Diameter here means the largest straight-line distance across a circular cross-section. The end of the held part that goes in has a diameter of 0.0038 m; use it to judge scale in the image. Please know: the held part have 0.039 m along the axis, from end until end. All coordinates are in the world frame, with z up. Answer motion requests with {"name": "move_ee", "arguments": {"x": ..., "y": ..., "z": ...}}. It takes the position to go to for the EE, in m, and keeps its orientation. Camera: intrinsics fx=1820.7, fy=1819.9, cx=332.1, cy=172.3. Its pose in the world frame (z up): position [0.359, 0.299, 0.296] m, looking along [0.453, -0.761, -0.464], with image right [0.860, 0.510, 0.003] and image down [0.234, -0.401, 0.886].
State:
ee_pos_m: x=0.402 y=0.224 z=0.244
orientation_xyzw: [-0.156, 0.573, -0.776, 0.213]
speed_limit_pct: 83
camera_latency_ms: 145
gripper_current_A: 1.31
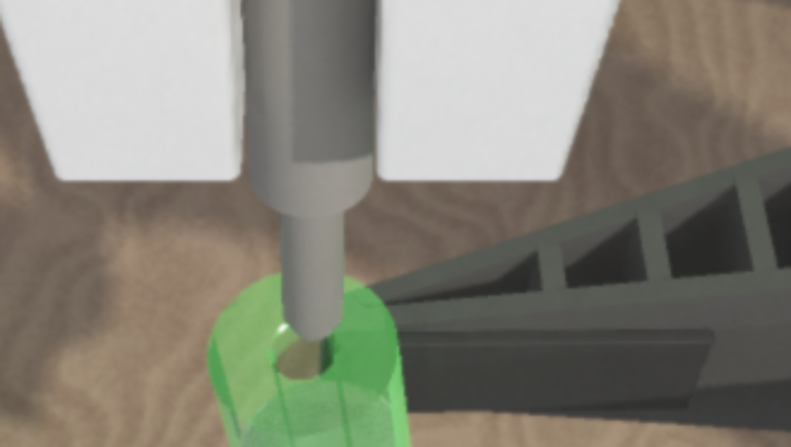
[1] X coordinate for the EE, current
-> 0.402

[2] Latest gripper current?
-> 1.31 A

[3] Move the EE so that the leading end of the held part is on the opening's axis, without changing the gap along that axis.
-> {"name": "move_ee", "arguments": {"x": 0.401, "y": 0.223, "z": 0.243}}

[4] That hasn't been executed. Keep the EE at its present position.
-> {"name": "move_ee", "arguments": {"x": 0.402, "y": 0.224, "z": 0.244}}
